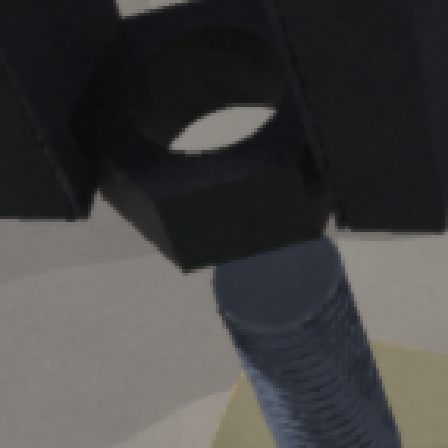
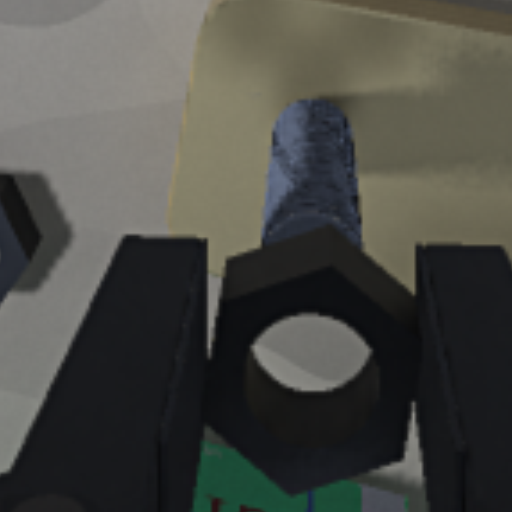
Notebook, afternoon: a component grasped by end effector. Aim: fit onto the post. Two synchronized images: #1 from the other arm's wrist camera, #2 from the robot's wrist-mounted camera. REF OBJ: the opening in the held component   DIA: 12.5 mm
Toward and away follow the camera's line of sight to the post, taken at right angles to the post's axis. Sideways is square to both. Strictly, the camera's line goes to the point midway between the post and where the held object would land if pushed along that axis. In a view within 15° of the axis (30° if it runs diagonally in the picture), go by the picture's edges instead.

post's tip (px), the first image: (275, 271)
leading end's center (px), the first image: (236, 165)
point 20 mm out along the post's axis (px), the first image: (224, 134)
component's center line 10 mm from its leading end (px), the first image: (207, 89)
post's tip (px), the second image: (311, 264)
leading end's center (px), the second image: (311, 329)
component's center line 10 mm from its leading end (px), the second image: (311, 380)
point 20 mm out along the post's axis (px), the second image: (311, 351)
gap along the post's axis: 15.7 mm
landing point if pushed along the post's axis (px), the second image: (311, 264)
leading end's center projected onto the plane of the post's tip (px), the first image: (275, 270)

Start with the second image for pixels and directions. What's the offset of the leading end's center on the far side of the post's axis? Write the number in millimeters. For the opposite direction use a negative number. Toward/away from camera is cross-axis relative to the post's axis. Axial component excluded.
0.0

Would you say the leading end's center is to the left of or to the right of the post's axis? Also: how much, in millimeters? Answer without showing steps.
0.0 mm
